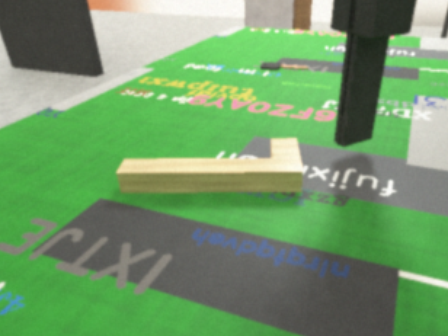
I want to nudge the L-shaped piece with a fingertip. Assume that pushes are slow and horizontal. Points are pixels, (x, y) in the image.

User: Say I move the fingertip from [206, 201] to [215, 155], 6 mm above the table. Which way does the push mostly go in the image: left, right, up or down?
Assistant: up

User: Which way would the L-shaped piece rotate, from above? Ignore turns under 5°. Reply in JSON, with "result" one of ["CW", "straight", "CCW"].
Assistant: {"result": "CW"}
